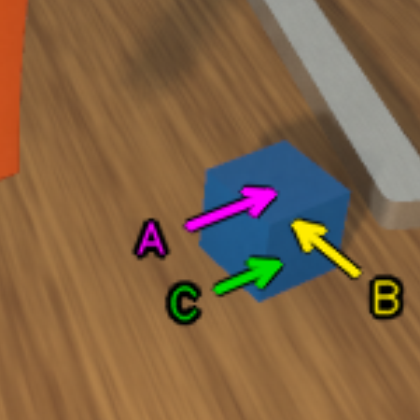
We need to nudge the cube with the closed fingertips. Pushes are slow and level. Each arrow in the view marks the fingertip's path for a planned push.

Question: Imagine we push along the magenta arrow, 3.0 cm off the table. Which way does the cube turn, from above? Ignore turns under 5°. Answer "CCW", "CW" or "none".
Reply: none
